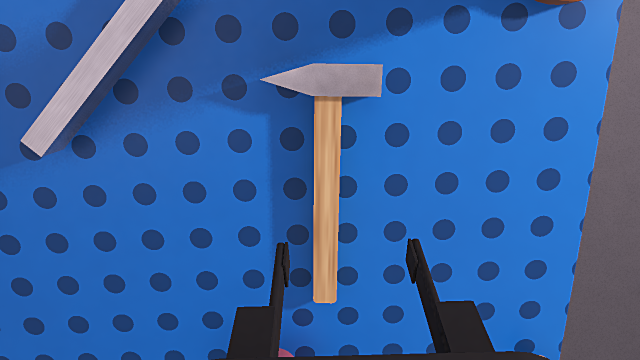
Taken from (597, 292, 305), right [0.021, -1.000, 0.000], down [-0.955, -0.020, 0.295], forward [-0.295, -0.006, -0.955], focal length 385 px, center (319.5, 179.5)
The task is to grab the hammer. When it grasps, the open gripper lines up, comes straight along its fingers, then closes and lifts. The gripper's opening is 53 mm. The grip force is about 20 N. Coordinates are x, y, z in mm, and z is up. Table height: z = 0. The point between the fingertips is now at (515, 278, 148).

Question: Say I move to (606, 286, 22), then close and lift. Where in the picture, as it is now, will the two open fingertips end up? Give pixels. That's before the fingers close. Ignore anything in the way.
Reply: (290, 49) and (366, 46)

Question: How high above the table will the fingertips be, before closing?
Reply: 22 mm

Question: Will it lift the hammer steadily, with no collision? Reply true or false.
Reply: false

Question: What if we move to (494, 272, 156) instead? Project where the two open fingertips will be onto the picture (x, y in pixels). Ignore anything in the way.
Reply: (301, 304) and (419, 301)

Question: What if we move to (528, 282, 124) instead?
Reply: (285, 206) and (390, 202)
